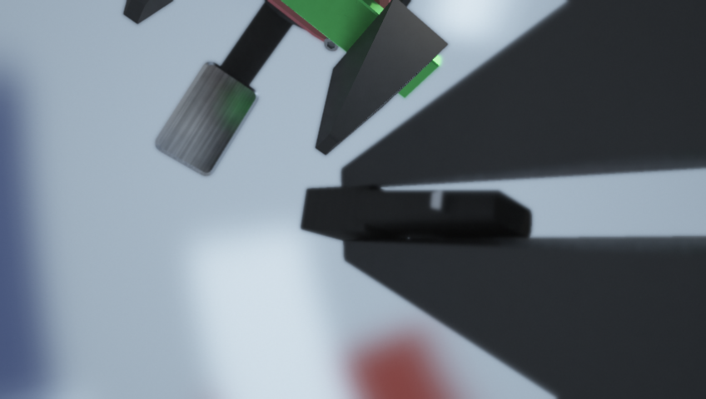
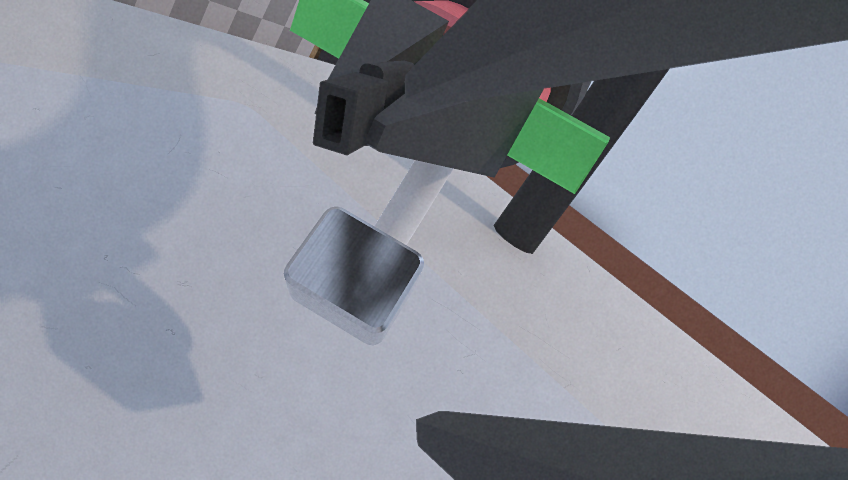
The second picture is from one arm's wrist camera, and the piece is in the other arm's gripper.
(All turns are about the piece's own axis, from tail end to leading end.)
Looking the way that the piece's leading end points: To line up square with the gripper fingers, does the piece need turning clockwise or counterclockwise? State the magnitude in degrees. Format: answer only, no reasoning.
14° counterclockwise
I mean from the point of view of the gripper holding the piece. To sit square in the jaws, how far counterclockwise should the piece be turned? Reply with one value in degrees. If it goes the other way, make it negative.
14
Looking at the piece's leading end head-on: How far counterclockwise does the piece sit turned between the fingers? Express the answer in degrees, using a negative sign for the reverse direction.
14
